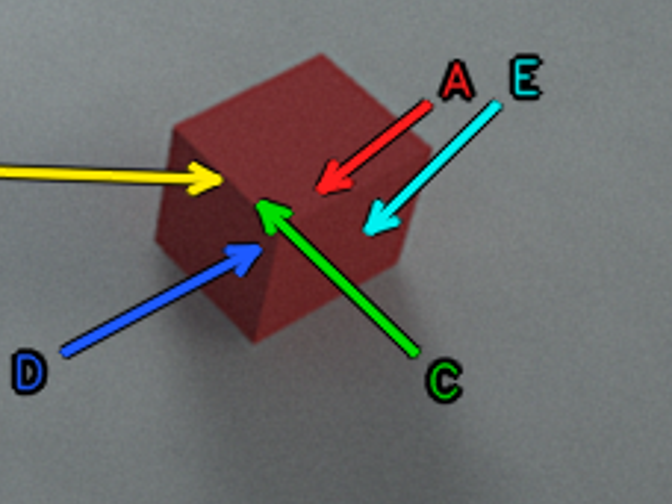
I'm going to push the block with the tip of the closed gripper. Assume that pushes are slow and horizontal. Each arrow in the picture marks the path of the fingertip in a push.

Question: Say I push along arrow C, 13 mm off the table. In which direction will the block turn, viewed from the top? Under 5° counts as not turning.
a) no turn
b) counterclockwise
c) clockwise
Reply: c
